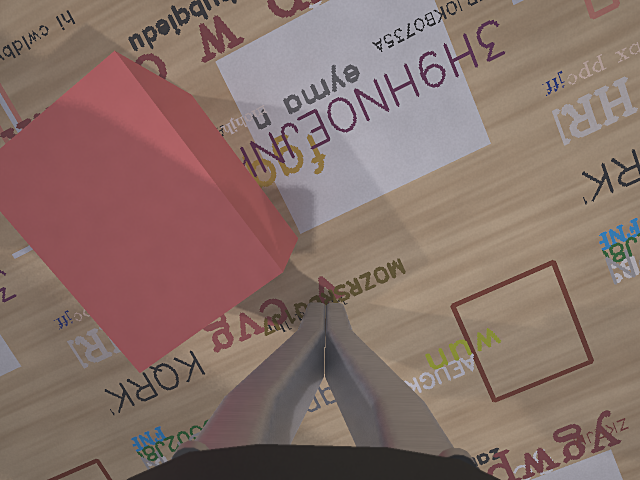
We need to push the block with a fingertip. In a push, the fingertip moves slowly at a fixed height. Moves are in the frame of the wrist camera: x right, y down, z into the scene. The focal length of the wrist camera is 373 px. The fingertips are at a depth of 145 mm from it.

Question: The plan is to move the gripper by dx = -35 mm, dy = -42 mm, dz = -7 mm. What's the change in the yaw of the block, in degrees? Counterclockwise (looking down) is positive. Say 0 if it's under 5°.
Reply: 10

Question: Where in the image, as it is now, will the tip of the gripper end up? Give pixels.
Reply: (230, 216)

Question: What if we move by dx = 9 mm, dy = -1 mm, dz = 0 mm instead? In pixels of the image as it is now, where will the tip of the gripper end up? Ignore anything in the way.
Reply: (348, 323)

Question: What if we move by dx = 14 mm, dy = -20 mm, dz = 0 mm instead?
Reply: (361, 275)

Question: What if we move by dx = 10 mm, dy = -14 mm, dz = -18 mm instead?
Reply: (354, 297)
